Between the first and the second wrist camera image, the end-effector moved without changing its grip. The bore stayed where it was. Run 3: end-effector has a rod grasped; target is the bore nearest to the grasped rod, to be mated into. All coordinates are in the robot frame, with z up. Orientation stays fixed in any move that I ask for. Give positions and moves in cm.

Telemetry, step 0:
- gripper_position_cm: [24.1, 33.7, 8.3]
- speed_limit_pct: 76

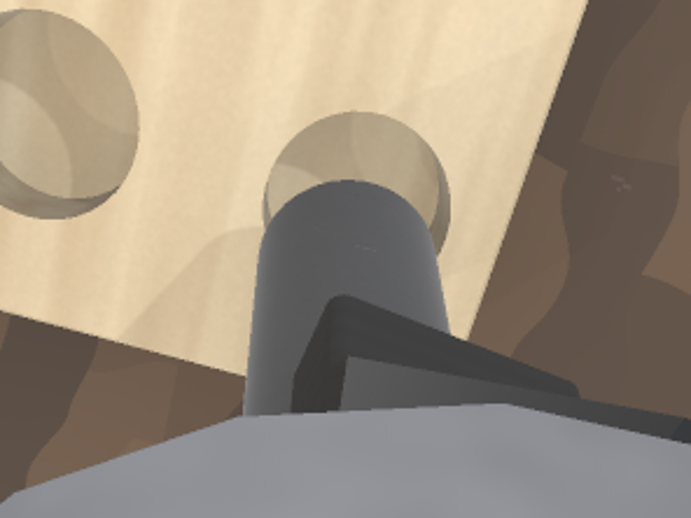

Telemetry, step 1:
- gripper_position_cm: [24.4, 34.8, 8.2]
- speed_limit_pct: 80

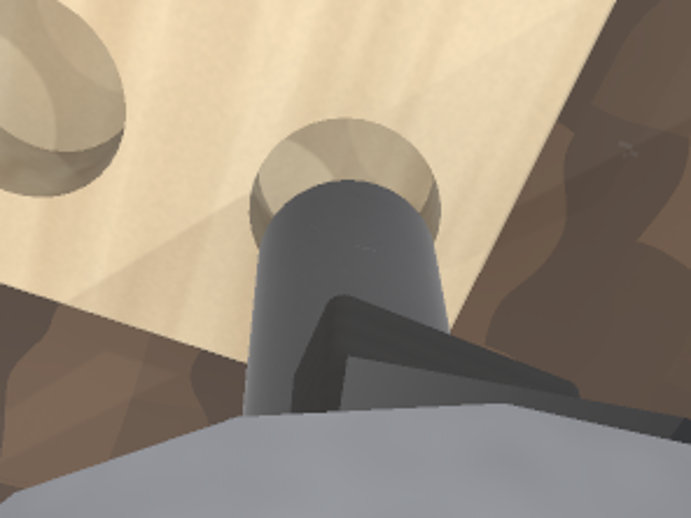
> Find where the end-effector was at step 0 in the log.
[24.1, 33.7, 8.3]

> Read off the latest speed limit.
80%
